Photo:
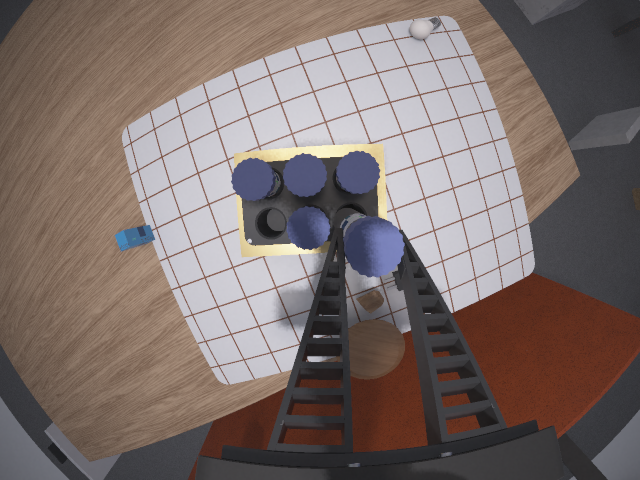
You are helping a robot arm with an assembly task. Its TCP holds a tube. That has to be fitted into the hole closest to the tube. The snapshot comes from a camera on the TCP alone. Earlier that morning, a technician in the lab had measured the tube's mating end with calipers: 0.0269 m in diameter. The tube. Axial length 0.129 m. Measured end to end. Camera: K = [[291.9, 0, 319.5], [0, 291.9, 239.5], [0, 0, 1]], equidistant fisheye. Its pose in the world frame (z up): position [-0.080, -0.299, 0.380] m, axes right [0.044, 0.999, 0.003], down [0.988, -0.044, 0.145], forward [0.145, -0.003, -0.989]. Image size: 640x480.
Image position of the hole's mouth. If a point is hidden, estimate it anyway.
(351, 218)

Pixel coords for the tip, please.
(346, 221)

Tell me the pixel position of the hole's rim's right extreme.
(365, 218)

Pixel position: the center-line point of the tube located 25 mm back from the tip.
(350, 224)

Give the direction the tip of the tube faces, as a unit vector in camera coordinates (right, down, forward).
[-0.03, -0.18, 0.98]

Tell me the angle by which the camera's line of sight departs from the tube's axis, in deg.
10

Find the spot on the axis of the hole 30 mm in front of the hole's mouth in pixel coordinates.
(354, 221)

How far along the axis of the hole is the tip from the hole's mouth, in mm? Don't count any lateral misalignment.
Hard to tell from nearly end-on: roughly 0 to 28 mm. A look from the side would settle it.

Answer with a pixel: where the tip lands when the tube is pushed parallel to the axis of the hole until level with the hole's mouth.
(346, 220)

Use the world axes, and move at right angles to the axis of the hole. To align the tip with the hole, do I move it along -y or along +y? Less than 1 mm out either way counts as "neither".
+y

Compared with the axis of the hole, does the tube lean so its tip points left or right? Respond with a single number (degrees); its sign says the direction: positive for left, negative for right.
2

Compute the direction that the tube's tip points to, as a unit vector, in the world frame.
[-0.03, -0.03, -1.00]

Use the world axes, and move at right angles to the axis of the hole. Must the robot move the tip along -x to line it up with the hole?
yes

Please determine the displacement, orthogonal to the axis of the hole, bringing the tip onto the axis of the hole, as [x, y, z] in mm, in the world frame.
[-1.9, 5.3, 0.0]

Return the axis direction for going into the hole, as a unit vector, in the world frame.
[0.00, 0.00, -1.00]

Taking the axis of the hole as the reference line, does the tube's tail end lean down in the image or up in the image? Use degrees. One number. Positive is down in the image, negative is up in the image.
2

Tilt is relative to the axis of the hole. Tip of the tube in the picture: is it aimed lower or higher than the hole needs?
higher
